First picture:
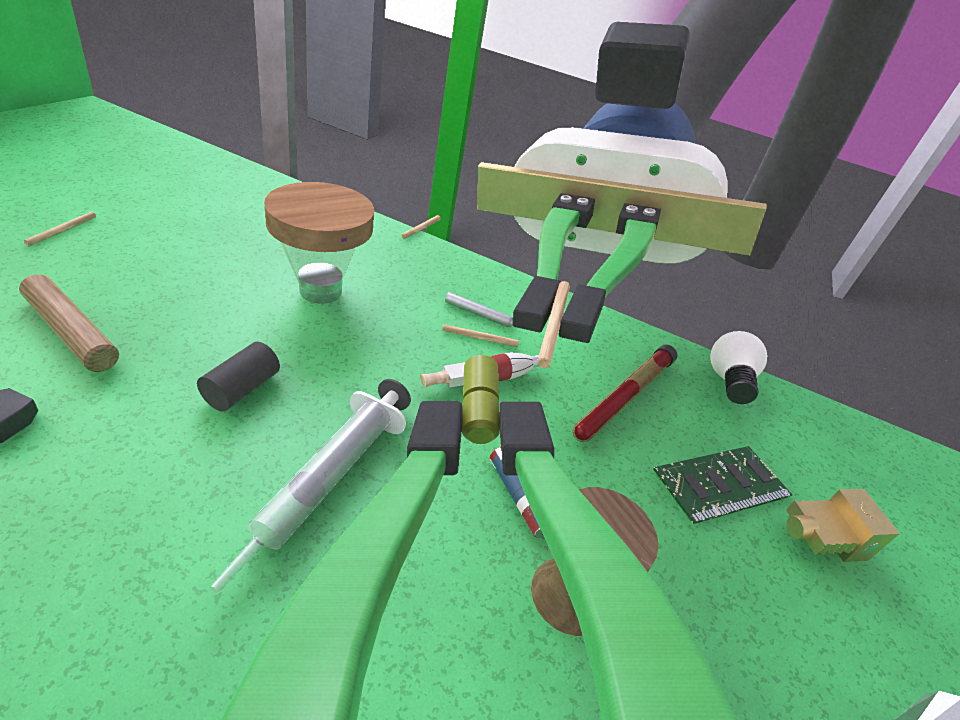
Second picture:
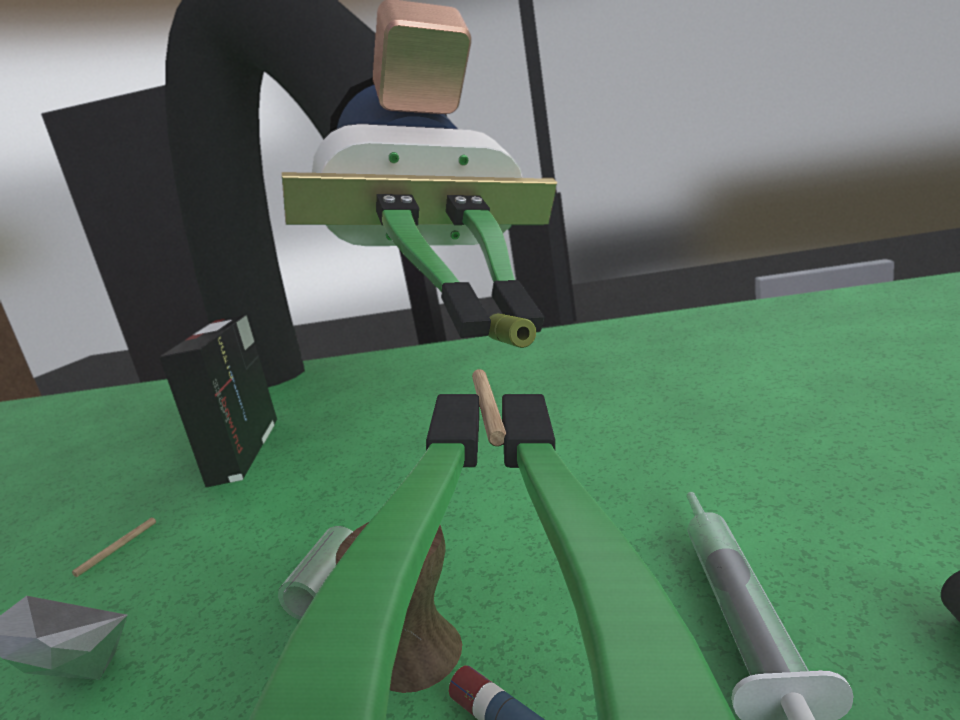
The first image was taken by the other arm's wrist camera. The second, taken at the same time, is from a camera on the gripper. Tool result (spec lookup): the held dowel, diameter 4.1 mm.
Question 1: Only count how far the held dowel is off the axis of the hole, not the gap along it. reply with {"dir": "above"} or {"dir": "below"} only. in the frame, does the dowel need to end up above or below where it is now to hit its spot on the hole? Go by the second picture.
{"dir": "above"}
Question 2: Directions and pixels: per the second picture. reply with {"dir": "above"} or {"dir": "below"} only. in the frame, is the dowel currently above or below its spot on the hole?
{"dir": "below"}
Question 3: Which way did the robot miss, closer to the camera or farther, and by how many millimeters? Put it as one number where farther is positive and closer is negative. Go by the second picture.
-13.3 mm
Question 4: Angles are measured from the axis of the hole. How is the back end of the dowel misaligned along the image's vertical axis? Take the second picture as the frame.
Tilted down
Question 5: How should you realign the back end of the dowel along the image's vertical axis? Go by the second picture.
Tilt it up
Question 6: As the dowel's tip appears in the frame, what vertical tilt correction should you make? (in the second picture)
Tip tilted down
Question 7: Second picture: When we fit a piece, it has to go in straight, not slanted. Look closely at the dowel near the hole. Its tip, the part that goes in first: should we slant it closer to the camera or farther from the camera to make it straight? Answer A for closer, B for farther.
A
